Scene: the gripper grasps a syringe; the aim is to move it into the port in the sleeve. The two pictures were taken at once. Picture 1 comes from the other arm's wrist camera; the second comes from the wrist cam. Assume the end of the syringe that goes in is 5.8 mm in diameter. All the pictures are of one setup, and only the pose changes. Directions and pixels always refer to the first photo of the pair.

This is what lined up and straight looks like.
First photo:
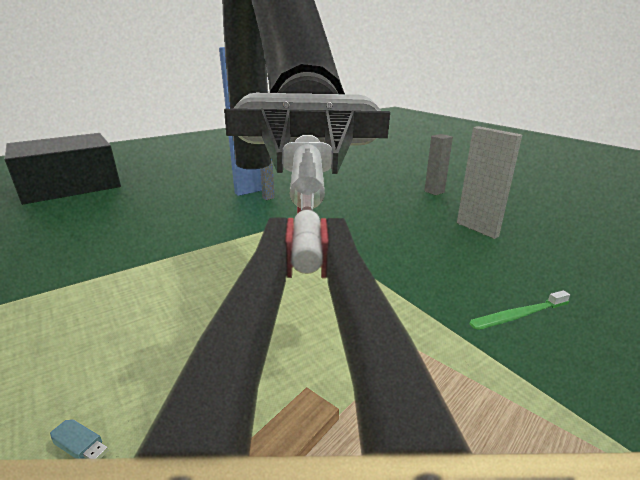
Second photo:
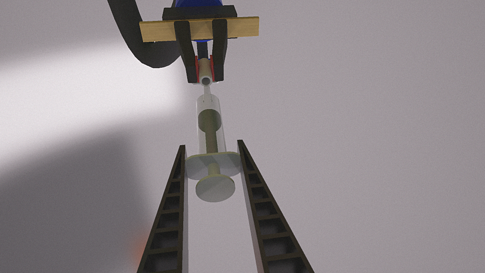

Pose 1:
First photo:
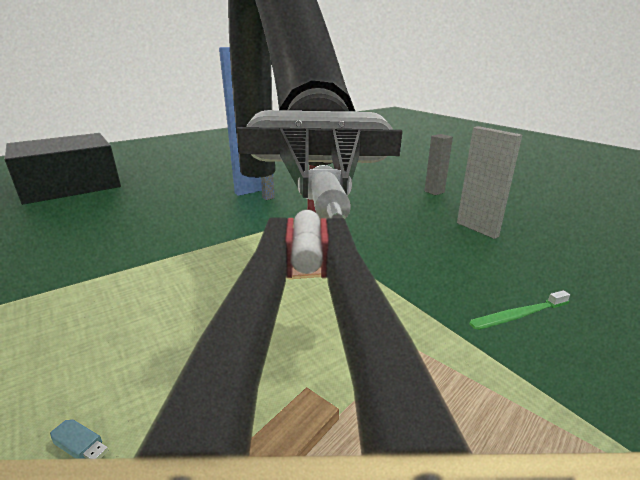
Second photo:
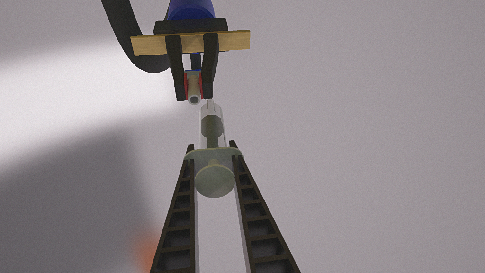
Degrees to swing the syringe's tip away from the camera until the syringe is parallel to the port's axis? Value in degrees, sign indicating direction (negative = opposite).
9.8
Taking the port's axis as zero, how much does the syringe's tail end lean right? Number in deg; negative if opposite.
-2.1
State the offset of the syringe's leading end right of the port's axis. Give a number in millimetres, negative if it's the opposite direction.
11.7
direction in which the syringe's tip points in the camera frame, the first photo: [0.05, 0.30, -0.95]
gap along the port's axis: 4.2 mm

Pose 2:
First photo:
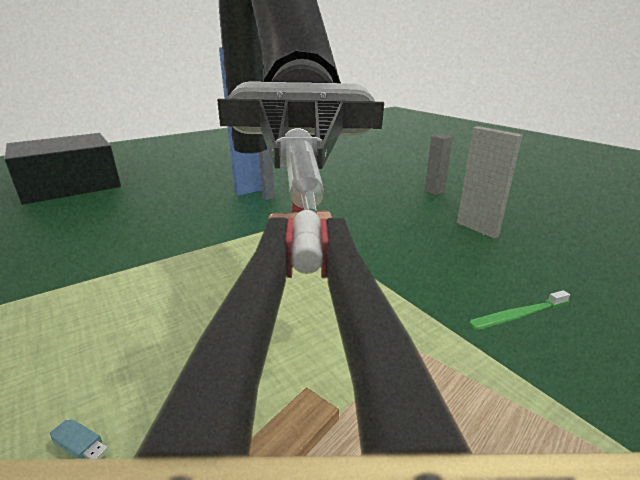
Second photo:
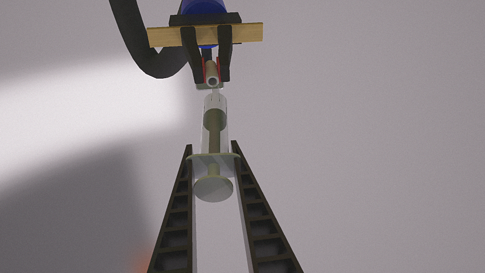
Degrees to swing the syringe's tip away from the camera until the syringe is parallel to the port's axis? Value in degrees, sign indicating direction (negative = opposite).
-3.4
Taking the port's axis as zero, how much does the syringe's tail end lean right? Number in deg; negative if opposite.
-4.6
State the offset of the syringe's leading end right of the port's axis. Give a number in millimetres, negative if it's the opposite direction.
1.6
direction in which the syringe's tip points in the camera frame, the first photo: [0.11, 0.51, -0.85]
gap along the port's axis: 12.4 mm
